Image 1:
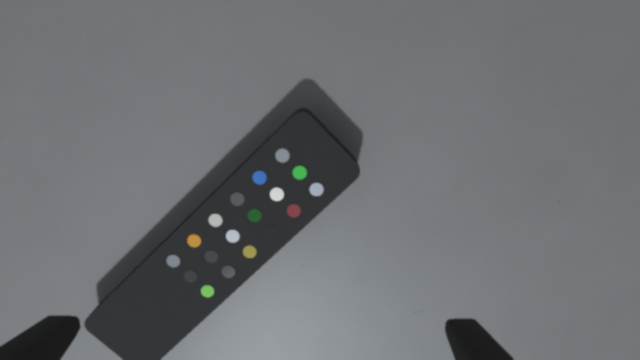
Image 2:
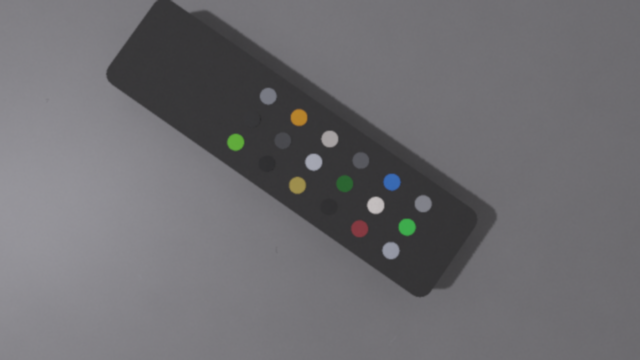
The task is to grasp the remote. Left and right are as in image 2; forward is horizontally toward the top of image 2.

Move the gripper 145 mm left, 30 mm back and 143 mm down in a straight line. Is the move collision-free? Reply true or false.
true
